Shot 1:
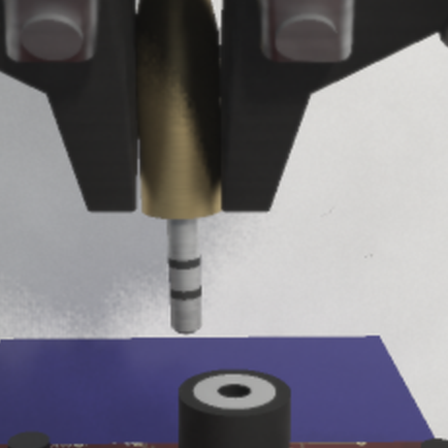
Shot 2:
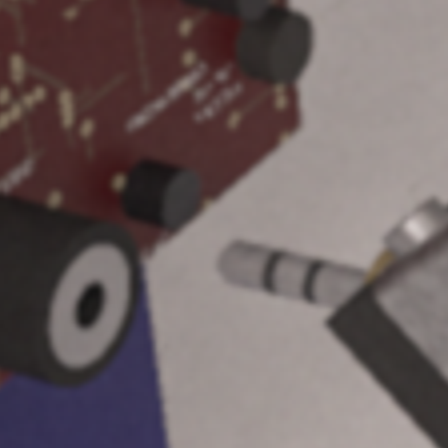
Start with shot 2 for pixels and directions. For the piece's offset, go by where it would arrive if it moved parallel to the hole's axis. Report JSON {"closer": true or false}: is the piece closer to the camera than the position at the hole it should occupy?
{"closer": false}
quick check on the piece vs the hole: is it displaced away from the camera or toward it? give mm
away from the camera, 2.0 mm
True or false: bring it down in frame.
True
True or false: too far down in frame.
False
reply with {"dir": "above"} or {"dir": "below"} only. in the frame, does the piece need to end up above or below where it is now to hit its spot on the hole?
{"dir": "below"}
